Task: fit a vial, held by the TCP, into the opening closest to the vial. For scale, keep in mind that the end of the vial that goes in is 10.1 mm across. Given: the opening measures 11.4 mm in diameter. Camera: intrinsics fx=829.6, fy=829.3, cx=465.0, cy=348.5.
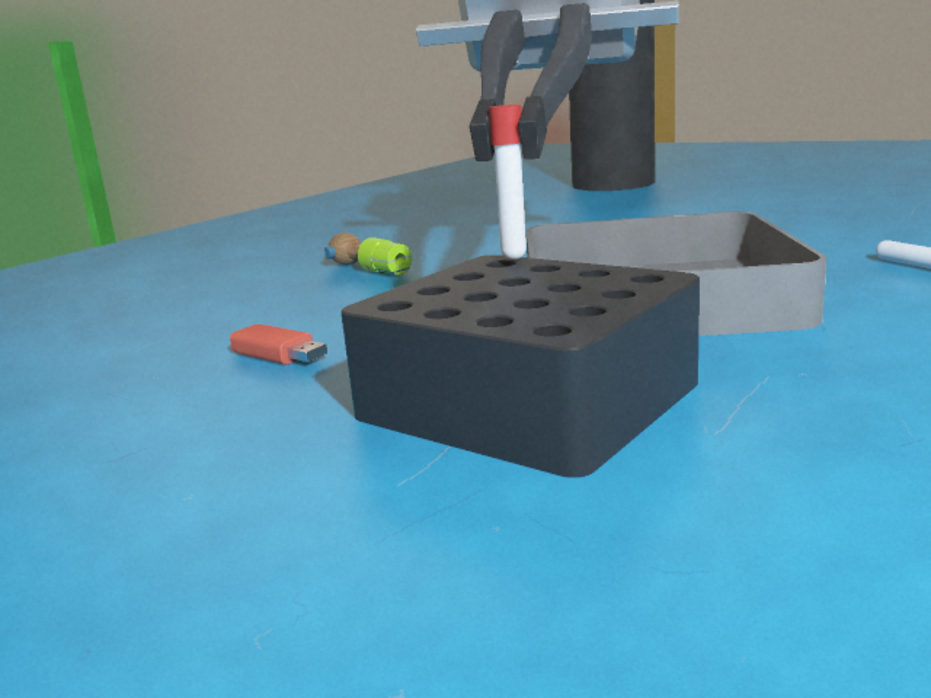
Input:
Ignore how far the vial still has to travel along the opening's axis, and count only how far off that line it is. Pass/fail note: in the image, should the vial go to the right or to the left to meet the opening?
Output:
To the left

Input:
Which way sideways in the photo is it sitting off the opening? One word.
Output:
right

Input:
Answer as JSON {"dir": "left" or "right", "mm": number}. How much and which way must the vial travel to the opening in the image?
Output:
{"dir": "left", "mm": 5.3}
